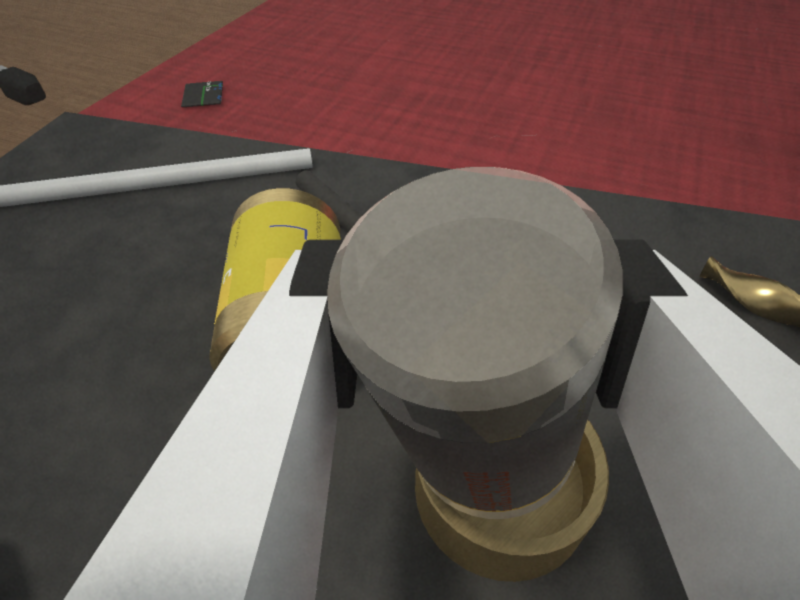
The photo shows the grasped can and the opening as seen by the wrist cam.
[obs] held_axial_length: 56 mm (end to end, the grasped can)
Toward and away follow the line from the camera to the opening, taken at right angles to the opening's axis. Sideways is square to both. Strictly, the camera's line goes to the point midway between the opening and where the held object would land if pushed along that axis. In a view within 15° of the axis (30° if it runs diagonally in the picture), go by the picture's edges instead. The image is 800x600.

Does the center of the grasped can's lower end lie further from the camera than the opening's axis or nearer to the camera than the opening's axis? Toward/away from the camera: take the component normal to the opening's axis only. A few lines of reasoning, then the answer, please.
Bottom at [492, 435], opening at [511, 453]
Gap along the axis ≈ 9.7 mm
Pushed straight in, it lands at [486, 458]
Its miss has a component of 12.6 px nearer to the camera
Scale that way ≈ 4.47 px/mm
Offset = 12.6 / 4.47 = 2.8 mm
=> Nearer

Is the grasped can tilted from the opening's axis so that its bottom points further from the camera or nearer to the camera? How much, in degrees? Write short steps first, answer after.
Bottom at [492, 435]
50 mm back along its center line: [470, 292]
If it were straight, that would be at [542, 231]
The difference has a component of 66.8 px nearer to the camera
At about 5.93 px/mm, that's 66.8 / 5.93 = 11.3 mm
Its back end leans asin(11.3 / 50) = 13° that way, so its bottom points further from the camera
=> Further, 13°

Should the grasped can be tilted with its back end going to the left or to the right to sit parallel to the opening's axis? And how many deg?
Right, 6°
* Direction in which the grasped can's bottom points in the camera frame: [0.18, 0.53, 0.83]
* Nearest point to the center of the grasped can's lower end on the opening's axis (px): [518, 430]
